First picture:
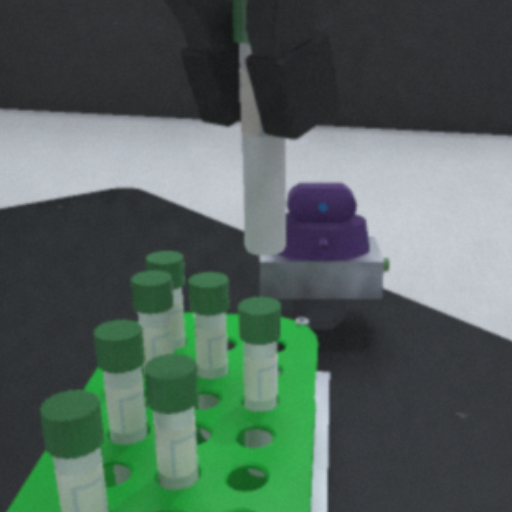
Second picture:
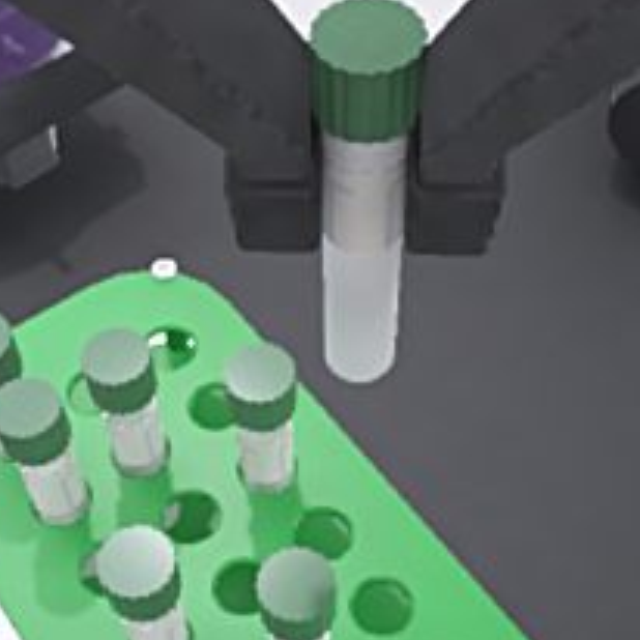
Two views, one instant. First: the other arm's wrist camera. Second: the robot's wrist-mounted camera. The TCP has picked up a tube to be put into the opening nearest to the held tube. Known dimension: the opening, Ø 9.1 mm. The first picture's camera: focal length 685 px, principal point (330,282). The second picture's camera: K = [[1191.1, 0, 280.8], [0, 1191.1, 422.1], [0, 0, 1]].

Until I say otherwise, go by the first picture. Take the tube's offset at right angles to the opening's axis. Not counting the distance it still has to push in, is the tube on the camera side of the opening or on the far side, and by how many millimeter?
On the camera side, 3.9 mm.
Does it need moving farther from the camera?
Yes.
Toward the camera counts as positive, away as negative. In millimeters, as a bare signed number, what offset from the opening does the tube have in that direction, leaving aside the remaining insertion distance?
3.9
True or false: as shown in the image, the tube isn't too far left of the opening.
True
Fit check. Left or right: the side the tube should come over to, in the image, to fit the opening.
Left
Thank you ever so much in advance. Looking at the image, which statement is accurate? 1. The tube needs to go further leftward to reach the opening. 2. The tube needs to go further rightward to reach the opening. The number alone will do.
1
